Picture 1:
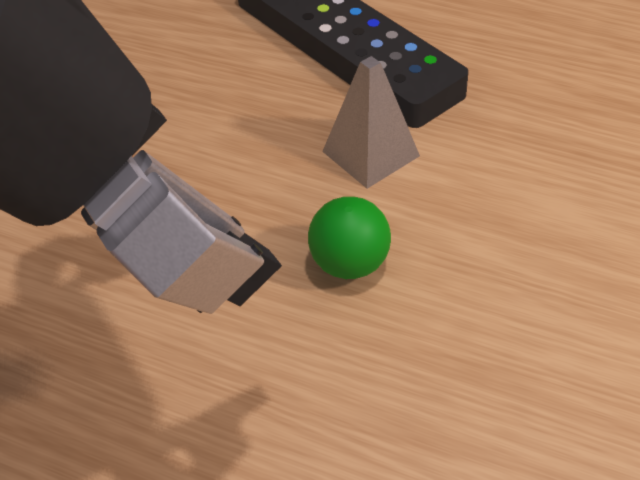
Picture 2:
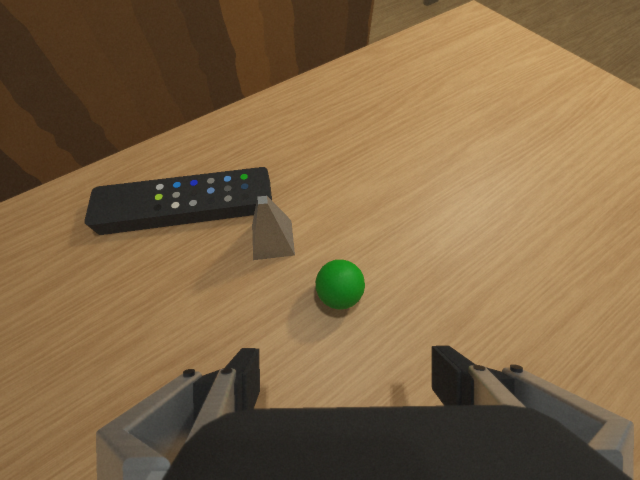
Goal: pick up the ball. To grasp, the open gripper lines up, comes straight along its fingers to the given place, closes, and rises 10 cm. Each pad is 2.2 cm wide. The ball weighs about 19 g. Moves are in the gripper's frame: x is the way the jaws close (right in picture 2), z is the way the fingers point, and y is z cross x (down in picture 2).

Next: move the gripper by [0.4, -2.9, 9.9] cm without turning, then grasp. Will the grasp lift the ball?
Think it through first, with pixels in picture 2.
Open fingertips: [286, 282] and [392, 281]
Their height above the table: 1.2 cm
Way in: clear.
The fingers overlap it by 2.9 cm from their tips.
Width at the pads: 3.9 cm
Once gripped, the pads press on it head-on.
Weight: about 19 g
Center of mass: [340, 284]
The pads can hold that.
Answer: Yes

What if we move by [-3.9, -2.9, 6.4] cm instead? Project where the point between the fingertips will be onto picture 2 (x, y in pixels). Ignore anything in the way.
[282, 290]

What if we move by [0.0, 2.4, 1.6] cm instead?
[343, 398]
